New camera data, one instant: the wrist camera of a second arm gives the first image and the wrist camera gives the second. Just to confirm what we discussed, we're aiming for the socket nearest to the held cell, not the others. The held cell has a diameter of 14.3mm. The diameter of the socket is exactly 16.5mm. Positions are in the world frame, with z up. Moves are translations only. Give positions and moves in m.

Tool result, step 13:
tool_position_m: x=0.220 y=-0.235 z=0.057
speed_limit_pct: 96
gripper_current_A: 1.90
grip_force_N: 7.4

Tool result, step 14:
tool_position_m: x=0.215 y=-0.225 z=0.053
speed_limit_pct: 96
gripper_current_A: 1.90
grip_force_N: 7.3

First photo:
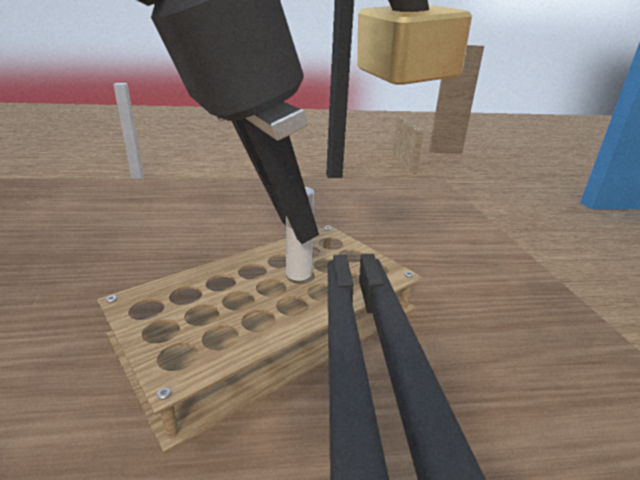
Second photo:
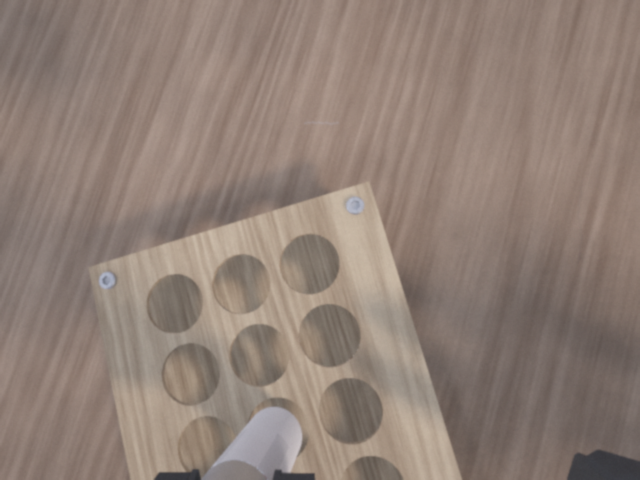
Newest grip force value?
7.3 N
